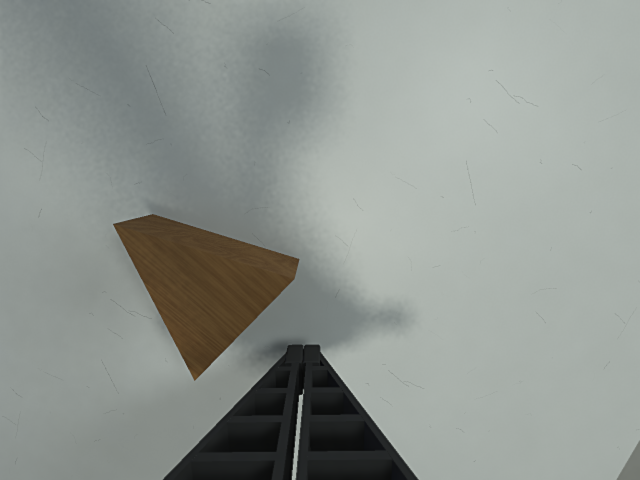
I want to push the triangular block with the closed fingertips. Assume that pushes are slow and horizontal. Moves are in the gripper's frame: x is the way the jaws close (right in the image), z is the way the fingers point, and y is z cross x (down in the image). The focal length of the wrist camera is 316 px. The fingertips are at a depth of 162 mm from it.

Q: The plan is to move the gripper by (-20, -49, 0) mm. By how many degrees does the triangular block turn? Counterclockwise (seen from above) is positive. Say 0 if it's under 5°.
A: 35

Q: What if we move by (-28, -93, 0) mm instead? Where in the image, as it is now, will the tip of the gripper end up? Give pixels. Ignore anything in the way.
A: (236, 176)
